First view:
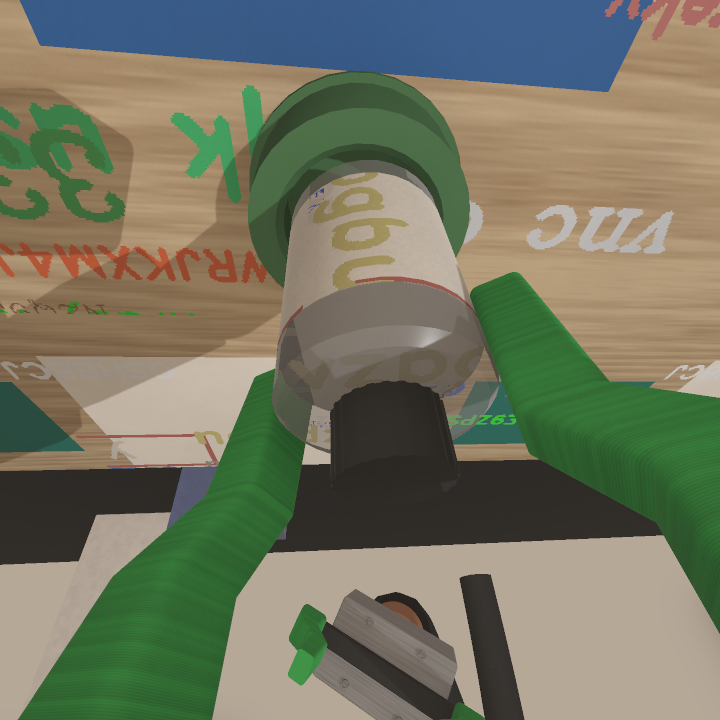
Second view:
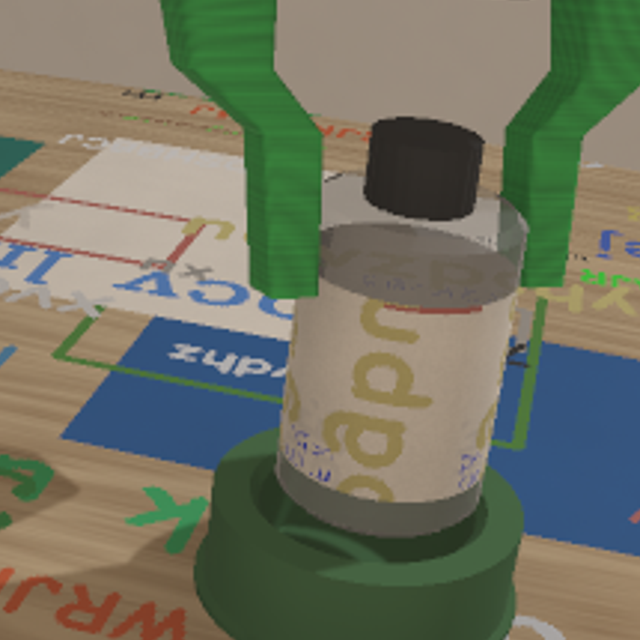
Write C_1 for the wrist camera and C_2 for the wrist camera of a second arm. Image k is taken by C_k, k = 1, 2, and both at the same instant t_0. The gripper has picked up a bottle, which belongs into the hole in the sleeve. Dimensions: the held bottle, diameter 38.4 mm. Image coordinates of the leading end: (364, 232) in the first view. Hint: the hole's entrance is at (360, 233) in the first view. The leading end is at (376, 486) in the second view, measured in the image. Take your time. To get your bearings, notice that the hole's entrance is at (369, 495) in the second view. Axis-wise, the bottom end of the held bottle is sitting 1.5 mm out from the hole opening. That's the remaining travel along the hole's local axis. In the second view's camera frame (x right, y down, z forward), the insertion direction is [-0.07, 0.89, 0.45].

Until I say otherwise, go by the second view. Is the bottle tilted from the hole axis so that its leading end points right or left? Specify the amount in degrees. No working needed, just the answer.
0 degrees

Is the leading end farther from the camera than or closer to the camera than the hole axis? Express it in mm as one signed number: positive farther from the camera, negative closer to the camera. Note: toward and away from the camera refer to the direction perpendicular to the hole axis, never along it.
+1

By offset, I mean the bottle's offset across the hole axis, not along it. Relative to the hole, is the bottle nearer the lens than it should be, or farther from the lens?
Farther

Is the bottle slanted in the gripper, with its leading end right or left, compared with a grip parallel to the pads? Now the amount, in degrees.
0 degrees

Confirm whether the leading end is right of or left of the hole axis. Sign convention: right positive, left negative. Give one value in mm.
+1

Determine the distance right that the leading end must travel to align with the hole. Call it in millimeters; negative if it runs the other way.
-1
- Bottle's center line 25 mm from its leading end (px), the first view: (372, 294)
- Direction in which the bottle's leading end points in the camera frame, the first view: [-0.06, -0.77, 0.64]
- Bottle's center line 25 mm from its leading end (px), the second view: (395, 366)
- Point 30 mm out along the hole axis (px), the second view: (391, 349)
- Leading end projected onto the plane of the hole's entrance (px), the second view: (375, 493)
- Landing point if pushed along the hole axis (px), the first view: (364, 229)
